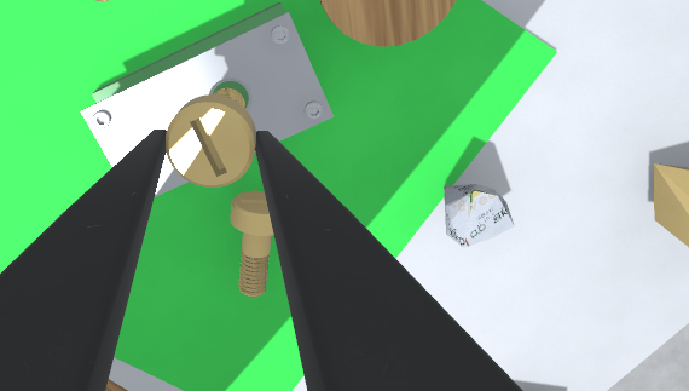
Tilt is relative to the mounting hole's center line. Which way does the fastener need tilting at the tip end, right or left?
Left
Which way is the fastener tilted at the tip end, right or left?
Right
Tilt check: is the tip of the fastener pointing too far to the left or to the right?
right
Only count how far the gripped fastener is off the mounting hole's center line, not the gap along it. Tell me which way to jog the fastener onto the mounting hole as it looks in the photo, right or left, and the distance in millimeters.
Right, 1.1 millimeters
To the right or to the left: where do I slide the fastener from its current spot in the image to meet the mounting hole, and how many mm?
To the right, 1.1 mm
